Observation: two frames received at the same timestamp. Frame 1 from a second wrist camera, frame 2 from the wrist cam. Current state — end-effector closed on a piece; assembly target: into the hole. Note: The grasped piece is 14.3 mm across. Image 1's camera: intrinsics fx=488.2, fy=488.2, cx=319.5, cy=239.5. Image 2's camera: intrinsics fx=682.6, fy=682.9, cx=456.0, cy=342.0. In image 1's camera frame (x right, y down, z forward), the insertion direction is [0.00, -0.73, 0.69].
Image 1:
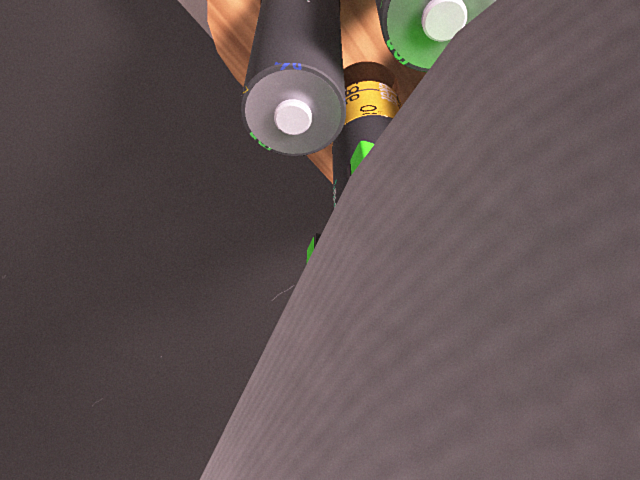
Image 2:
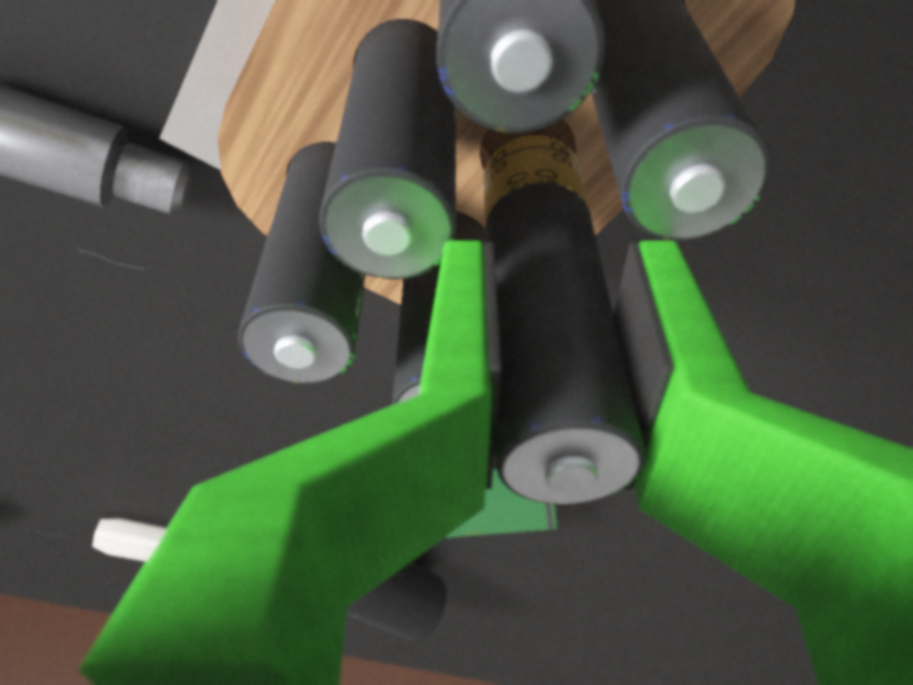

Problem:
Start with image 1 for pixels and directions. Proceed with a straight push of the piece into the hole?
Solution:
Yes. It's lined up and straight, so guide it straight in.
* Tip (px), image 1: [366, 112]
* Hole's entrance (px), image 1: [364, 94]
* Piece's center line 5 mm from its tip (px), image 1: [368, 126]
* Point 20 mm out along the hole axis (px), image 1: [371, 151]
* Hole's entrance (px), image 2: [527, 152]
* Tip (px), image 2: [531, 178]
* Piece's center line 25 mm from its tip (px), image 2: [546, 293]
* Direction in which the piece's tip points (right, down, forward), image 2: [0.00, -0.73, 0.69]
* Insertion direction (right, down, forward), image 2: [0.00, -0.73, 0.69]
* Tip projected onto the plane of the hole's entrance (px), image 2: [527, 152]
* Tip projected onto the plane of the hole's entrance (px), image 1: [364, 94]
